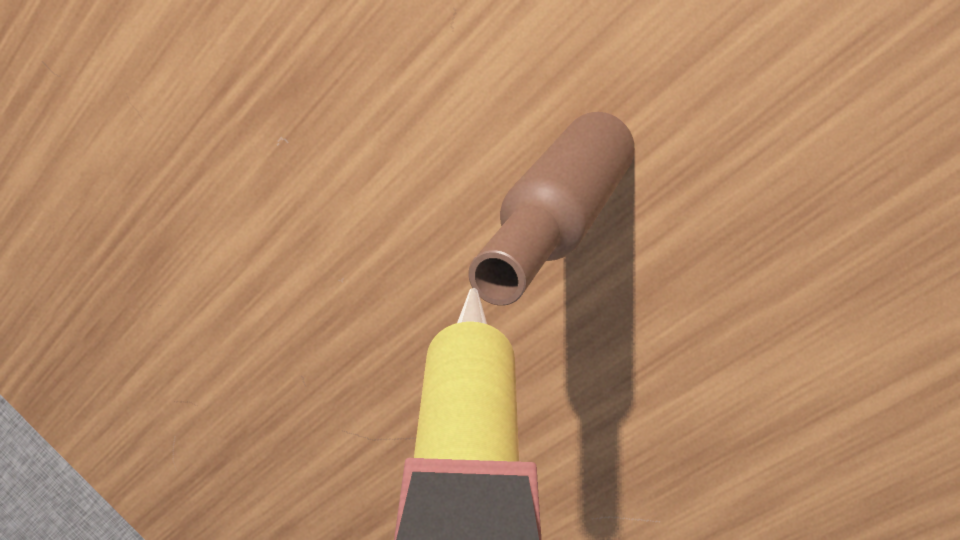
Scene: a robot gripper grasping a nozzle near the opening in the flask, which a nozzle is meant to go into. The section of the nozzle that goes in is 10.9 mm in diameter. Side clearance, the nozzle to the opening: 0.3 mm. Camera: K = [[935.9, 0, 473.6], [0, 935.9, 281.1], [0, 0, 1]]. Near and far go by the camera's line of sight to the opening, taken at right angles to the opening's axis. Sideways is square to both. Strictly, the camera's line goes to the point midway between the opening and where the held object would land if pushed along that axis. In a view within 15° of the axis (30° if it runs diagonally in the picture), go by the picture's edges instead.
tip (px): (473, 292)
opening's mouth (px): (496, 278)
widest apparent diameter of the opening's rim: 46 px
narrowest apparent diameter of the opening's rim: 39 px
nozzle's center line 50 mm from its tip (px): (468, 406)
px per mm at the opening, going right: 4.0
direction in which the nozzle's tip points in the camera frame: [0.02, -0.44, 0.90]
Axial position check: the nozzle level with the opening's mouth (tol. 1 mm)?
no
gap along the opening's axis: 7 mm
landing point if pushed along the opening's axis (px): (483, 280)
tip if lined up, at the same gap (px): (487, 290)
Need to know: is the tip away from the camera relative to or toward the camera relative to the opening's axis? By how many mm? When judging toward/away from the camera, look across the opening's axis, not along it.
away, 3 mm
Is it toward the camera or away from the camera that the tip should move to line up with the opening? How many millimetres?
toward, 3 mm
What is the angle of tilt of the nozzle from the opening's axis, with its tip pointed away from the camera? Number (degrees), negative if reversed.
+11
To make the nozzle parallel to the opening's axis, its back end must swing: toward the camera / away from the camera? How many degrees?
away, 11°
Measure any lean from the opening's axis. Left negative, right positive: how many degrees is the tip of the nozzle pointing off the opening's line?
-16°
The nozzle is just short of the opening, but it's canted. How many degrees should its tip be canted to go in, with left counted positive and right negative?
-16°
